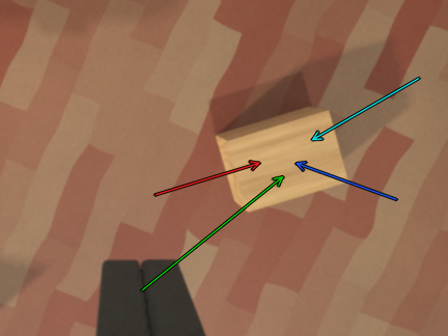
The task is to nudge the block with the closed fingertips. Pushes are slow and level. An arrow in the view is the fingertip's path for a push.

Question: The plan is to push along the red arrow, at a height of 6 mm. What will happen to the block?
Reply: It slides along with almost no turn.
